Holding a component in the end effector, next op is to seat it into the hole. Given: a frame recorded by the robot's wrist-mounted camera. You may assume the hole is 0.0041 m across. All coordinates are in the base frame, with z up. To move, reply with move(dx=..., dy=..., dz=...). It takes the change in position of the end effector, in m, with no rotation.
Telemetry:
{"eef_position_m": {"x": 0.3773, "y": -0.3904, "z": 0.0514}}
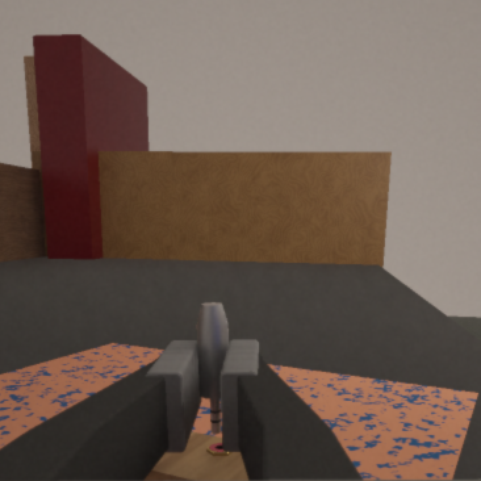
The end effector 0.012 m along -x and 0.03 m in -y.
move(dx=-0.0120, dy=-0.0300, dz=0.0000)
